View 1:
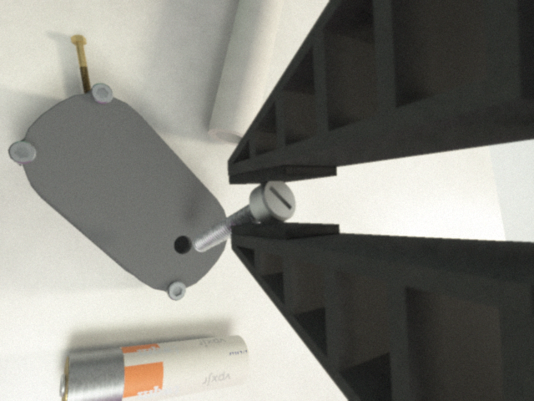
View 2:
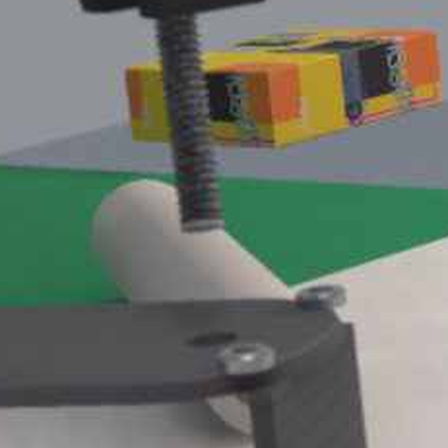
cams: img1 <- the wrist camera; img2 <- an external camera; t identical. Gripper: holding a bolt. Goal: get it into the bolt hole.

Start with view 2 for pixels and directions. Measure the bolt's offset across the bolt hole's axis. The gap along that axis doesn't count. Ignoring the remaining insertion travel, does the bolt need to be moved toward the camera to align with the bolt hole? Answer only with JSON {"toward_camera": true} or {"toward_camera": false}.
{"toward_camera": true}
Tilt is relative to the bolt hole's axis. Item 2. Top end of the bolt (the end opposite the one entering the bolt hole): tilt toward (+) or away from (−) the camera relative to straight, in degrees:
-21°
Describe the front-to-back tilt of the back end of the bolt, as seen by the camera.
Leaning away from the camera
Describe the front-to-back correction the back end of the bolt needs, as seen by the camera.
Leaning toward the camera
